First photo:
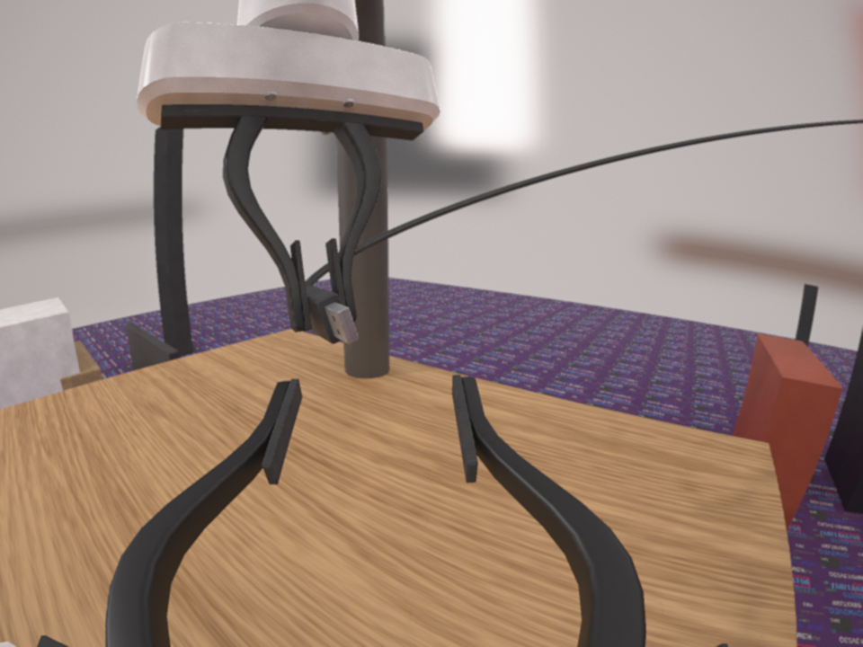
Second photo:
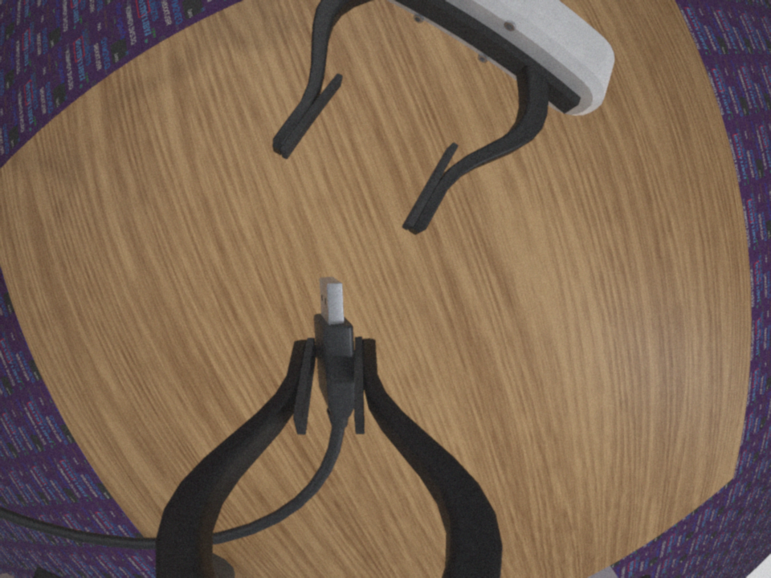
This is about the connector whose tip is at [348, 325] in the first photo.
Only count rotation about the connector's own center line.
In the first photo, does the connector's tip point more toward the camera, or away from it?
toward
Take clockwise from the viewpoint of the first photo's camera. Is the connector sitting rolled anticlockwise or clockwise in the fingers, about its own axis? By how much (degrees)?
anticlockwise, 17.1°
